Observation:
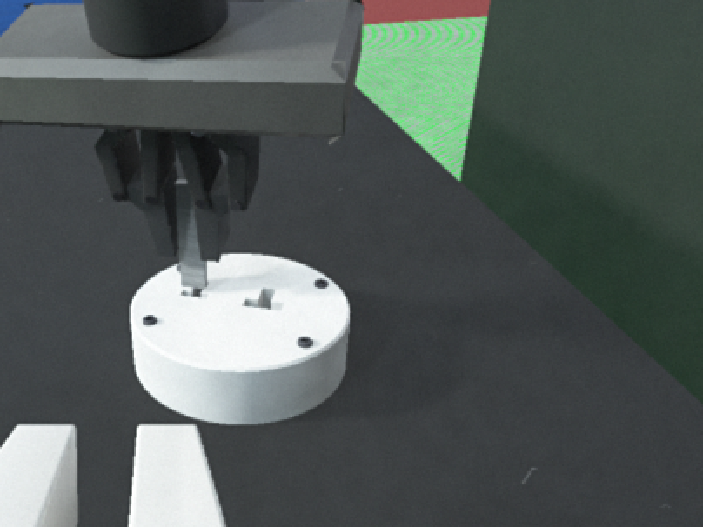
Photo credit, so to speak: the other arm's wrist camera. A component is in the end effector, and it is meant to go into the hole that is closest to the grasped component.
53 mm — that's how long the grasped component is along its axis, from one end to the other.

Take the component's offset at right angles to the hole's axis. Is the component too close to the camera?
No.
